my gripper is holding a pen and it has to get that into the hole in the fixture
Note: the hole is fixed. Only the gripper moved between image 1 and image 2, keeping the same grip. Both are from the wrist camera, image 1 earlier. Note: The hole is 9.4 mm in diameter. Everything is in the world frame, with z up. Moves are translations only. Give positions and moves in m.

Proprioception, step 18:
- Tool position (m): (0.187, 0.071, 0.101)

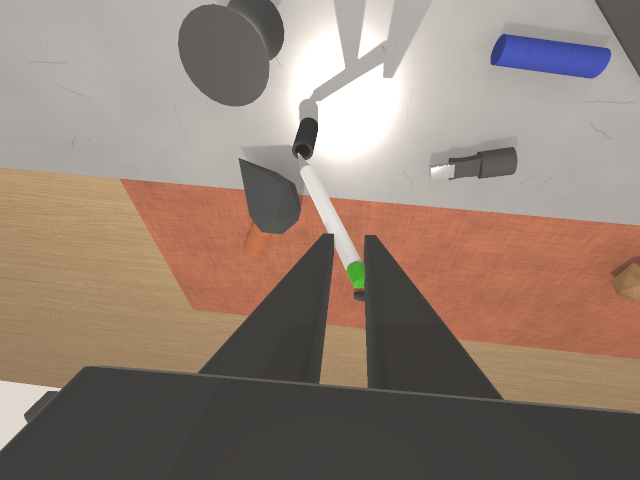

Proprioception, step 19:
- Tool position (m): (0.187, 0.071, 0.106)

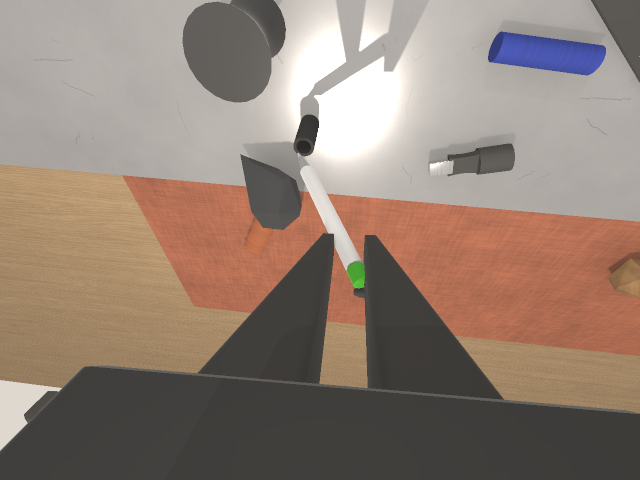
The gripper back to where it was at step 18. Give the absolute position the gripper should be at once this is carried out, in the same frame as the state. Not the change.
(0.187, 0.071, 0.101)

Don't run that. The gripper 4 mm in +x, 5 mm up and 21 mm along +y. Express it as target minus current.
(0.004, 0.021, 0.005)
